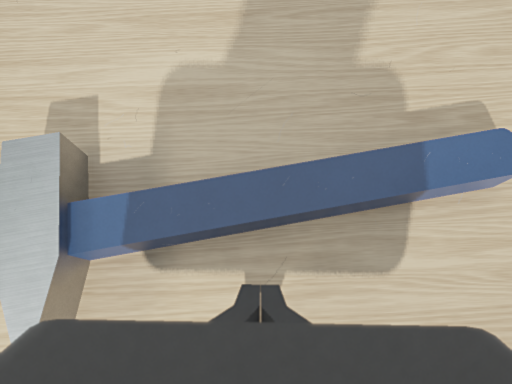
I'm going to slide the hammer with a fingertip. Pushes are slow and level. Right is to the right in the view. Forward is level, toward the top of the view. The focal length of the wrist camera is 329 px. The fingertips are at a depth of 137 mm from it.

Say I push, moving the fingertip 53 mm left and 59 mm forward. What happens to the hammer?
It slides, and turns counterclockwise by about 40° (seen from above).

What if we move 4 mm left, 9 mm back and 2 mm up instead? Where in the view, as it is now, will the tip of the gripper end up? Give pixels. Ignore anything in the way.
(250, 328)
